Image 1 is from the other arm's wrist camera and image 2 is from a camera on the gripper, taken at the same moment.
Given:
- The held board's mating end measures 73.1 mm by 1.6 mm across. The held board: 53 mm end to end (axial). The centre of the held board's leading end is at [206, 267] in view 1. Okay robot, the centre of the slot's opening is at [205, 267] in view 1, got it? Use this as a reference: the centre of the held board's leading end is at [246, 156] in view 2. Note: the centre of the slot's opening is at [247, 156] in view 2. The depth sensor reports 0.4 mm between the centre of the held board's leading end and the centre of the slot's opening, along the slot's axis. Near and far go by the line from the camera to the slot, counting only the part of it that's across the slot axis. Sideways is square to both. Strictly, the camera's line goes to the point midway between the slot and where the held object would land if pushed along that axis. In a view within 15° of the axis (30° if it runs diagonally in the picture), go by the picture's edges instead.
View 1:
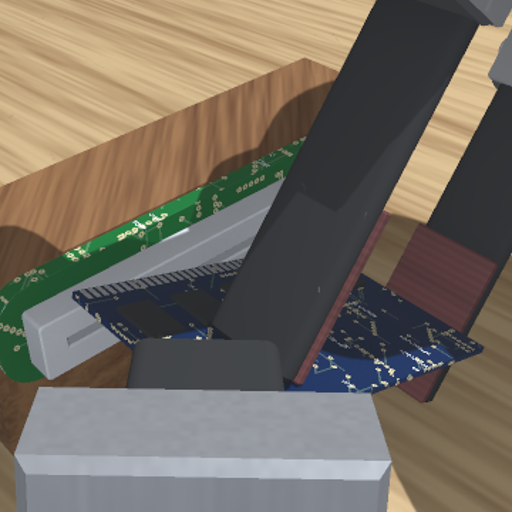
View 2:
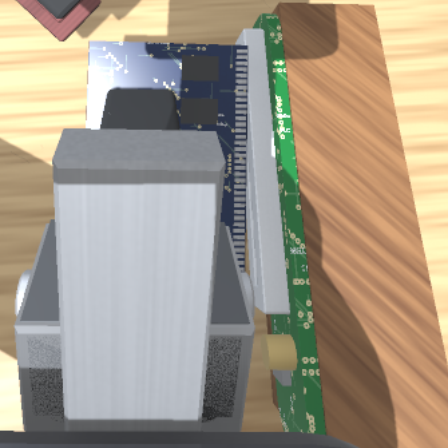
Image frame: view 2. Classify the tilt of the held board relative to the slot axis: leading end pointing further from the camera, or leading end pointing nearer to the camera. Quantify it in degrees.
0°
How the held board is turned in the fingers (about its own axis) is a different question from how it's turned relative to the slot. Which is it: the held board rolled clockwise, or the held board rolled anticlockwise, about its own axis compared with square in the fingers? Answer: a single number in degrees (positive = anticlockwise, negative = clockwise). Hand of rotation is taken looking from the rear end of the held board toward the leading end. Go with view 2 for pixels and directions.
21
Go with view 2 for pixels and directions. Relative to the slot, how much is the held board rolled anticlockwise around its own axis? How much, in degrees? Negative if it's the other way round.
-18
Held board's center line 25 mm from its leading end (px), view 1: [280, 320]
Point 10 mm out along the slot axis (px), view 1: [234, 287]
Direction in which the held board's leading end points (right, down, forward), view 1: [-0.65, -0.39, 0.65]
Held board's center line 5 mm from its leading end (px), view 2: [231, 156]
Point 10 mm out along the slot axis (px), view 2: [217, 156]
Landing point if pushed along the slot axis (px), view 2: [247, 156]
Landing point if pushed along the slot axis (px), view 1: [205, 267]
